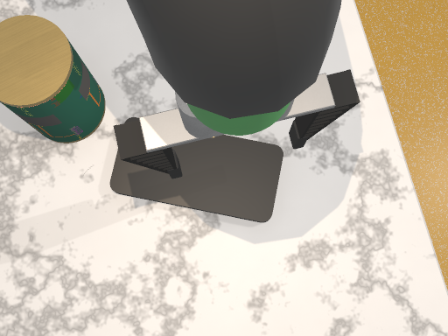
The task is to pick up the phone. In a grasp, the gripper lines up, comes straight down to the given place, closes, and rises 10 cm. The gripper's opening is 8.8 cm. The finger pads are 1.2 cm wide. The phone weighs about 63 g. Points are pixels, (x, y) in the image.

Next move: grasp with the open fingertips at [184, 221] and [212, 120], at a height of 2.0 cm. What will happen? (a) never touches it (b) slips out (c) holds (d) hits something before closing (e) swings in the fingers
a
